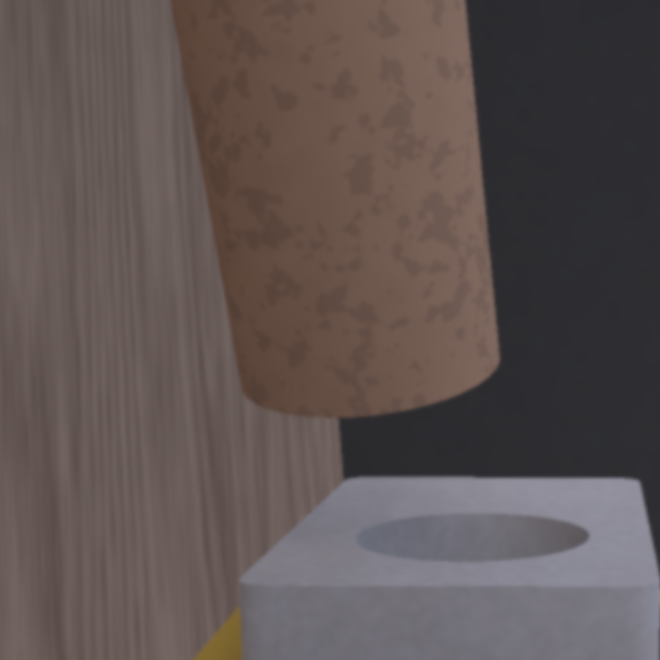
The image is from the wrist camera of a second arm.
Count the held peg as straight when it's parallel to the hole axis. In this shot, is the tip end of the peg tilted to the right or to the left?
It's tilted to the right.

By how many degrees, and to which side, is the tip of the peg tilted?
6° to the right

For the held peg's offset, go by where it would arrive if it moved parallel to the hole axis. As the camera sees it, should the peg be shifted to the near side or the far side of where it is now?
the far side

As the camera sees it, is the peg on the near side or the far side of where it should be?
the near side

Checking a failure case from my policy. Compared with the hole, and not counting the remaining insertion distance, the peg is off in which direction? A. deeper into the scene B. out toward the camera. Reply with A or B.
B

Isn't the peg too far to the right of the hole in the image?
No

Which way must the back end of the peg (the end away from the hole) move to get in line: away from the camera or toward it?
Away from the camera

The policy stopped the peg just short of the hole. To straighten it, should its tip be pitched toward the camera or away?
Its tip should be pitched toward the camera.

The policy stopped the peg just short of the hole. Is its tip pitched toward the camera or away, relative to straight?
Its tip is pitched away from the camera.
